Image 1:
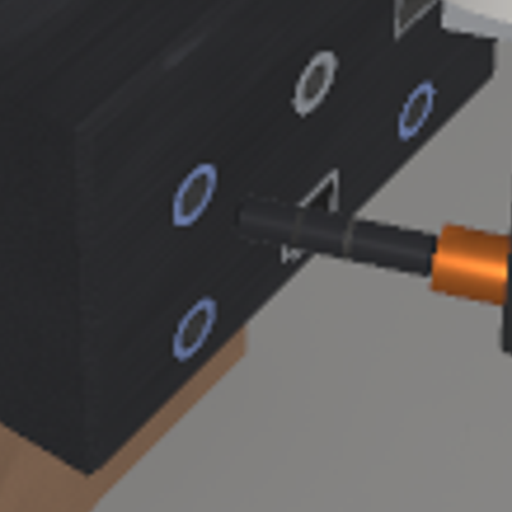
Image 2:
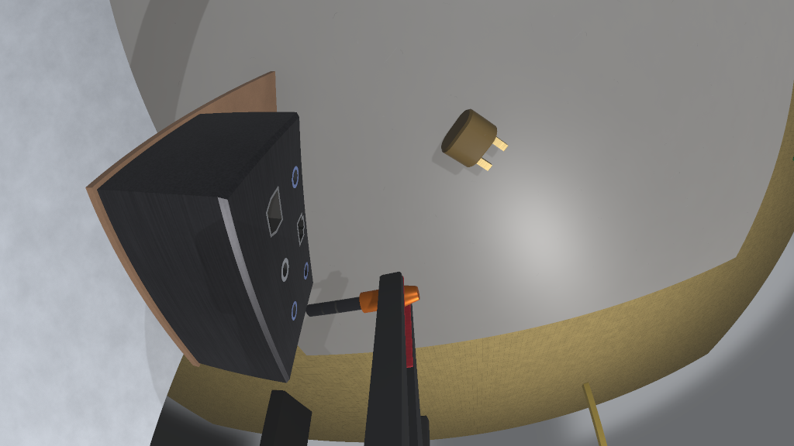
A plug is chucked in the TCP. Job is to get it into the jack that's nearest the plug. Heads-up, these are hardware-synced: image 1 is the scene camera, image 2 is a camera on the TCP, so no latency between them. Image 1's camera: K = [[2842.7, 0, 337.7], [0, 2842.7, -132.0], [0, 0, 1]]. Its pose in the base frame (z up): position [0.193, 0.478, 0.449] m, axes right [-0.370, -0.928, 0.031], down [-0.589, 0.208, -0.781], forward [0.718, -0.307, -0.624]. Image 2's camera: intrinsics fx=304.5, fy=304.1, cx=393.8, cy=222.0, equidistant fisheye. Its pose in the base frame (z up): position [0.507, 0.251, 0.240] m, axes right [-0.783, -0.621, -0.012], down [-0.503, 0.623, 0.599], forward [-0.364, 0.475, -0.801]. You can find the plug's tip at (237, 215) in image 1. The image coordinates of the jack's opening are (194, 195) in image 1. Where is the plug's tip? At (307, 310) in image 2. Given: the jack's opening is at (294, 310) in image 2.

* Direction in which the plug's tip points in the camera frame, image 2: [-0.96, 0.22, 0.16]
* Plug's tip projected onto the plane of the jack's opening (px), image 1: (197, 193)
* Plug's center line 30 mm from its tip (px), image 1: (438, 257)
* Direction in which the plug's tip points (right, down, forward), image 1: [-0.97, -0.18, 0.16]

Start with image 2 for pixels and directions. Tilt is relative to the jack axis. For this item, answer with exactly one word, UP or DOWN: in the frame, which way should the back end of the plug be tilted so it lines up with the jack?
DOWN

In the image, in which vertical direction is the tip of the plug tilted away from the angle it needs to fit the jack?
Down
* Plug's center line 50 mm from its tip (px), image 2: (404, 295)
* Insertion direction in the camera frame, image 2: [-1.00, -0.08, -0.05]

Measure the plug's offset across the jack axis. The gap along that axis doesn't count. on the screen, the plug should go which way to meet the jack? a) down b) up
a

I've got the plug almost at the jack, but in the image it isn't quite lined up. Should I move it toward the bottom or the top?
bottom
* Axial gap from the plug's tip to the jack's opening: 7 mm

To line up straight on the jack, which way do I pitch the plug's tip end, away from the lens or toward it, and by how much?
Toward the lens, 17°

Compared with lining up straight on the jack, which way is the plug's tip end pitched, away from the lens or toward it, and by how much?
Away from the lens, 17°
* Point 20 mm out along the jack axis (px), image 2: (332, 315)
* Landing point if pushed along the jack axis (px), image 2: (294, 309)
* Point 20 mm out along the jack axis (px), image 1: (305, 255)
